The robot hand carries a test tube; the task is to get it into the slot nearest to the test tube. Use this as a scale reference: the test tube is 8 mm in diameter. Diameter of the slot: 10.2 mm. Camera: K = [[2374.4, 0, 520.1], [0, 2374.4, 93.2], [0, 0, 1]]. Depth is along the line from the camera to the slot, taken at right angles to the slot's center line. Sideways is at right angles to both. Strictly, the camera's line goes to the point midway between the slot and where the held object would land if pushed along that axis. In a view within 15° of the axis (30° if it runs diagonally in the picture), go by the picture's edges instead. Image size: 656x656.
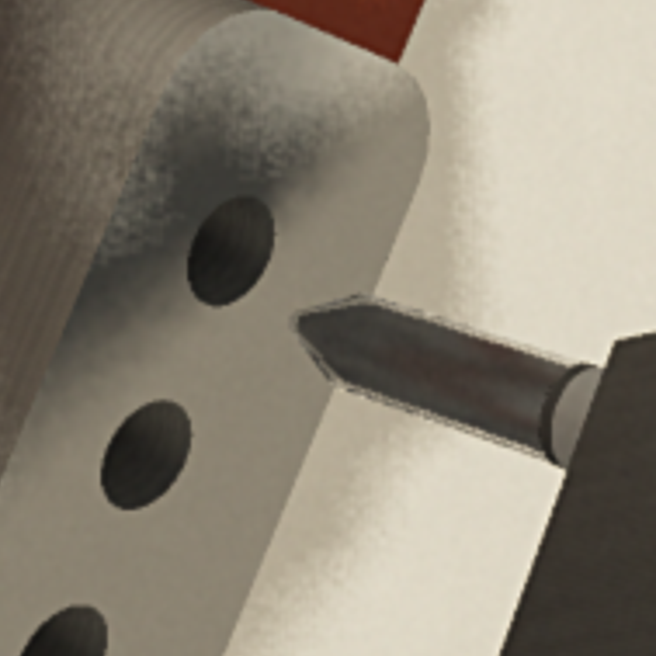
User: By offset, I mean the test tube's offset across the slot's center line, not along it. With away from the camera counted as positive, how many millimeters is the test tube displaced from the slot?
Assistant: -1 mm

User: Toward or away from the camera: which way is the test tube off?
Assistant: Toward the camera

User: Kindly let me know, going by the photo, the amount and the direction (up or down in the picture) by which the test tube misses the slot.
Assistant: Down, 3 mm

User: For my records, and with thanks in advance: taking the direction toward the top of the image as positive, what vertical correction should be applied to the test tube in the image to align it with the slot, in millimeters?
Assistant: +3 mm

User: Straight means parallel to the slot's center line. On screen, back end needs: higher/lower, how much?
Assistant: Lower, 5.8°

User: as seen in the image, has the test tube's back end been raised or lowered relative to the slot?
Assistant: it's been raised.

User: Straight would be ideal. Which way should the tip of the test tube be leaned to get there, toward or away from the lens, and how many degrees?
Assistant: Toward the lens, 7.1°
